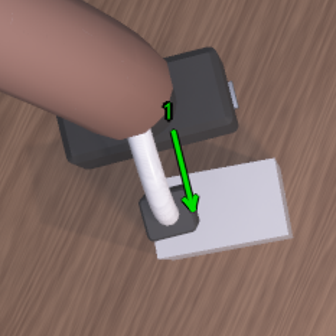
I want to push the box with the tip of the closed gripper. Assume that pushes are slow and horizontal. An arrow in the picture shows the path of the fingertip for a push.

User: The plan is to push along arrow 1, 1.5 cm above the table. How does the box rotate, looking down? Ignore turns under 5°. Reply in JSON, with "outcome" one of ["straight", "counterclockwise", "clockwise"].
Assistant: {"outcome": "counterclockwise"}
